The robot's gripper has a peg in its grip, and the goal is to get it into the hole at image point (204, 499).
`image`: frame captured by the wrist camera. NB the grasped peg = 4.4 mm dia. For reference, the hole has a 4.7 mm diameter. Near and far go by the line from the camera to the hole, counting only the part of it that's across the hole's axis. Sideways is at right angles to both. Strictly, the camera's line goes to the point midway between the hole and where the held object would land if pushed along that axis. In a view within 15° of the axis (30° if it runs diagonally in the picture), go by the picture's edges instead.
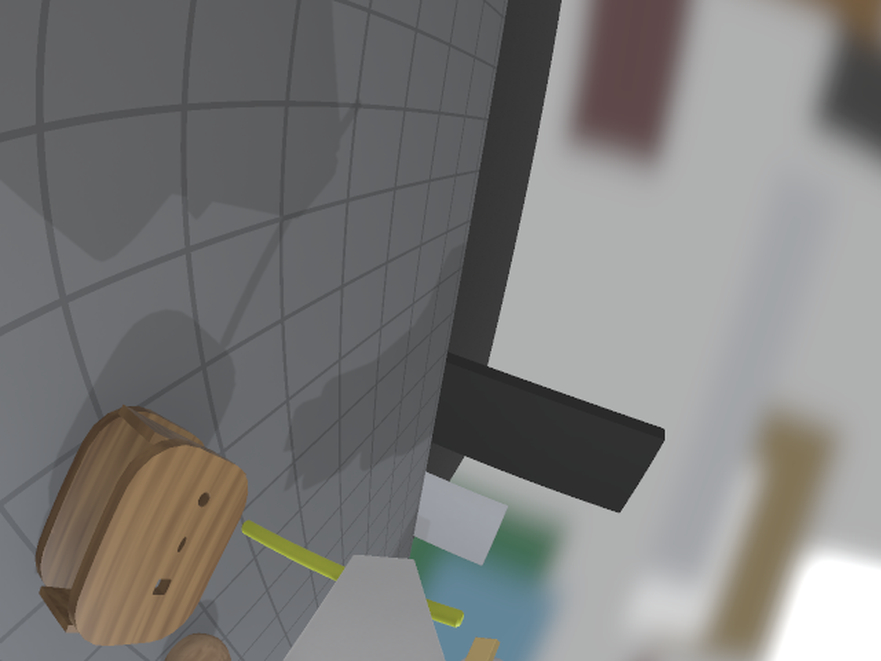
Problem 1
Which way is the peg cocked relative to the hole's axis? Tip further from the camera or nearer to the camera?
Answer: Further
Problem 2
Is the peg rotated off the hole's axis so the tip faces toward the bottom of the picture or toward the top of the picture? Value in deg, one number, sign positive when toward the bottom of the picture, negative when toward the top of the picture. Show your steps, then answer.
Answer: Tip at (245, 526)
50 mm back along its center line: (402, 599)
If it were straight, that would be at (399, 617)
The difference has a component of 17.2 px toward the top of the picture
At about 3.89 px/mm, that's 17.2 / 3.89 = 4.4 mm
Its tail end leans asin(4.4 / 50) = 5° that way, so its tip points toward the bottom of the picture
So: 5
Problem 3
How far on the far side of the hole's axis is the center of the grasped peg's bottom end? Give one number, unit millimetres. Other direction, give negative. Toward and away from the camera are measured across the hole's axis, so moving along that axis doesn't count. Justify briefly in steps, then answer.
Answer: Tip at (245, 526), hole at (204, 499)
Gap along the axis ≈ 12.1 mm
Pushed straight in, it lands at (216, 504)
Its miss has a component of 13.0 px further from the camera
Scale that way ≈ 1.93 px/mm
Offset = 13.0 / 1.93 = 6.7 mm
So: 6.7
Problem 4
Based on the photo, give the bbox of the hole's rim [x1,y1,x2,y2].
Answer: [198, 492, 210, 506]
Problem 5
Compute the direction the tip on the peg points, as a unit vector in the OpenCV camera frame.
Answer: [-0.93, -0.16, 0.34]
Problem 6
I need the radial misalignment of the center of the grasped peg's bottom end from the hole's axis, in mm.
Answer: 6.8
